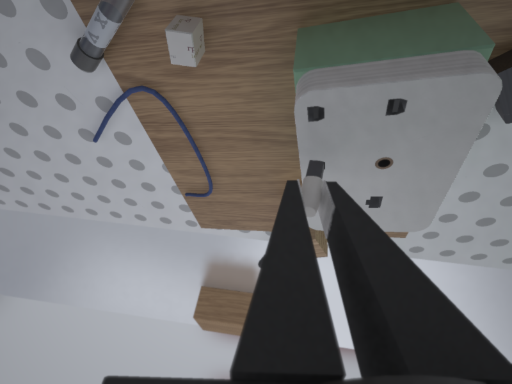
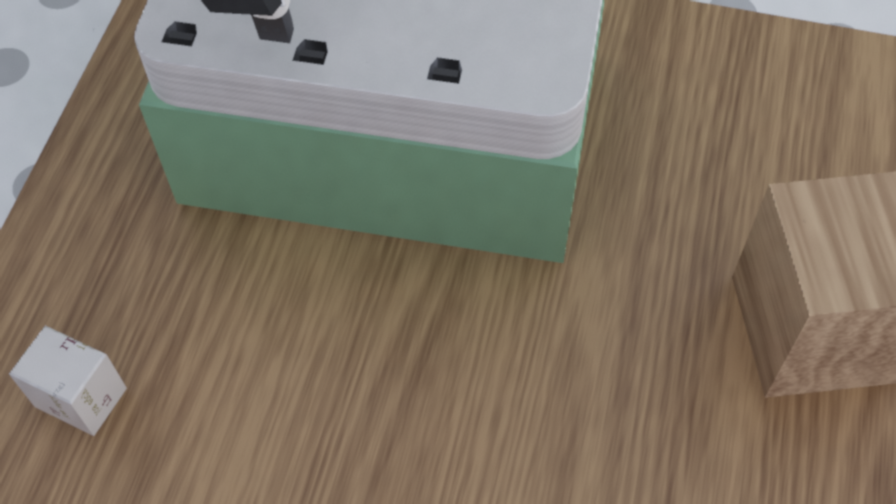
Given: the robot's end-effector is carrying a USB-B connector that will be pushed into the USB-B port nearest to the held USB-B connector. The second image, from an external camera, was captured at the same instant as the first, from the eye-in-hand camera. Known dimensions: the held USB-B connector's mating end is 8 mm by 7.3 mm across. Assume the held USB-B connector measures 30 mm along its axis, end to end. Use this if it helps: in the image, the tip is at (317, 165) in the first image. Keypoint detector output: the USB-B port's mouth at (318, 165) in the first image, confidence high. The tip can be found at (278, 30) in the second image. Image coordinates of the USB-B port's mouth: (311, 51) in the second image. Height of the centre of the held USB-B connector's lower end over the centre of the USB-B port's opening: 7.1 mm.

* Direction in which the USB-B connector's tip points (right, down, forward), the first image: [0.29, -0.77, 0.57]
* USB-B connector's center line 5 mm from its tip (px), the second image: (274, 18)
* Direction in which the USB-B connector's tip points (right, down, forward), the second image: [0.04, 0.38, 0.92]
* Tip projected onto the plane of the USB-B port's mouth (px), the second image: (282, 48)
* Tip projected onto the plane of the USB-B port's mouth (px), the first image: (317, 156)
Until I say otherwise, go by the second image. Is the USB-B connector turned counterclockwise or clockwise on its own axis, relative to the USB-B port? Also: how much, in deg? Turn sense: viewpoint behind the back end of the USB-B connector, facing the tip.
0 deg
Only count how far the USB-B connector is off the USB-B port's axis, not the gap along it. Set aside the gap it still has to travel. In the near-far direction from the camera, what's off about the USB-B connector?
It's too far from the camera.
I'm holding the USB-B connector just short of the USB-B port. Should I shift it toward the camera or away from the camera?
I should shift it toward the camera.
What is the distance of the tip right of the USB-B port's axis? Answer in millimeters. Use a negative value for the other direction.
-7.3
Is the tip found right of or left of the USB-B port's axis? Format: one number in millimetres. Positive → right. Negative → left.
-7.3
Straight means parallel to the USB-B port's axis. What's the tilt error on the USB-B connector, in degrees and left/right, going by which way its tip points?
4° right
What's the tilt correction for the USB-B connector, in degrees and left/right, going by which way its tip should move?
4° left
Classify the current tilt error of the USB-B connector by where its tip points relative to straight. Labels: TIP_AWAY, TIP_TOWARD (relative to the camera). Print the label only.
TIP_AWAY
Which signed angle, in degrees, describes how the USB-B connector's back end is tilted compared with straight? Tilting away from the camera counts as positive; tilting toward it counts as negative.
-8°
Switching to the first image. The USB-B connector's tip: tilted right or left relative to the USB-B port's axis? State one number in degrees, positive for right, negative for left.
+9
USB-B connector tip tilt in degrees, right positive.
9
